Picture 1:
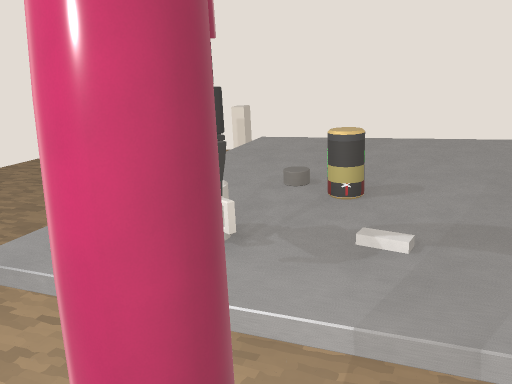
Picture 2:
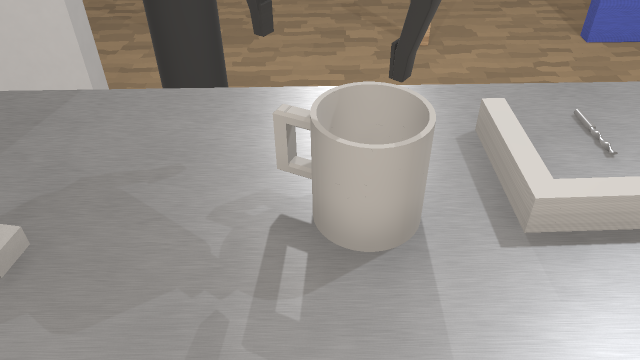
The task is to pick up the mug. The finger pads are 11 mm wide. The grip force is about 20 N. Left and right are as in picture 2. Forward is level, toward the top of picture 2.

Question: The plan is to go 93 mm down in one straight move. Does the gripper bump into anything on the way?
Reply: Yes.
